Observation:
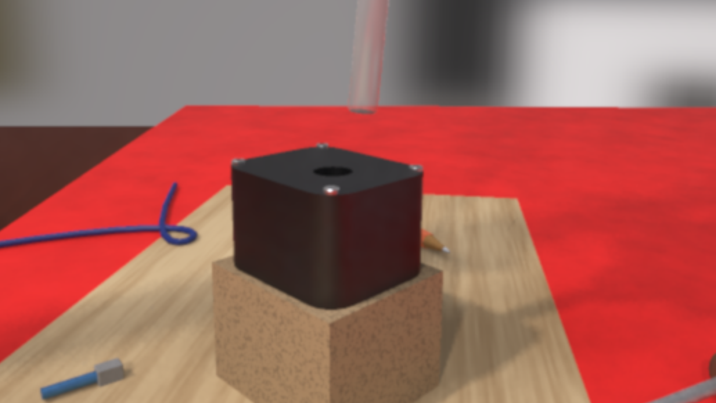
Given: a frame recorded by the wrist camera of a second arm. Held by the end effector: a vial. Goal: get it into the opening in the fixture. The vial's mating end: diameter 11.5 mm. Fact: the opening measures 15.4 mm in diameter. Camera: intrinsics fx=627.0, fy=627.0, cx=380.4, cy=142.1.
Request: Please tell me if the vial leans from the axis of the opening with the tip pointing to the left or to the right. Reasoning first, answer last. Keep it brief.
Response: Tip at (362, 111)
30 mm back along its center line: (369, 33)
If it were straight, that would be at (363, 33)
The difference has a component of 6.7 px to the right
At about 2.64 px/mm, that's 6.7 / 2.64 = 2.5 mm
Its top leans asin(2.5 / 30) = 5° that way, so its tip points to the left
=> Left
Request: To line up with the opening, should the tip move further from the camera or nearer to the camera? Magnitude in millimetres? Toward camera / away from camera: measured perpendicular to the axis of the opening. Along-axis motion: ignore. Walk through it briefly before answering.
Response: Tip at (362, 111), opening at (333, 171)
Gap along the axis ≈ 22.2 mm
Pushed straight in, it lands at (361, 166)
Its miss has a component of 4.6 px further from the camera
Scale that way ≈ 0.64 px/mm
Offset = 4.6 / 0.64 = 7.2 mm
=> Nearer, 7.2 mm
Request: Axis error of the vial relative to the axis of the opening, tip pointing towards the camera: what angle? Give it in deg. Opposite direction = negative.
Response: -2
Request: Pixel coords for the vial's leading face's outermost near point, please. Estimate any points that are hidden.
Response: (362, 114)
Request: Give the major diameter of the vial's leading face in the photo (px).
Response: 27 px
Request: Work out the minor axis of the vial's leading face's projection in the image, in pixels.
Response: 5 px
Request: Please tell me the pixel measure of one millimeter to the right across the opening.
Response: 2.6
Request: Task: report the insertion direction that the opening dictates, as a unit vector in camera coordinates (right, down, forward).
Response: [-0.02, 0.98, 0.21]
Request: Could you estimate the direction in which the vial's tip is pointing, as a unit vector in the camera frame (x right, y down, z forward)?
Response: [-0.10, 0.97, 0.23]
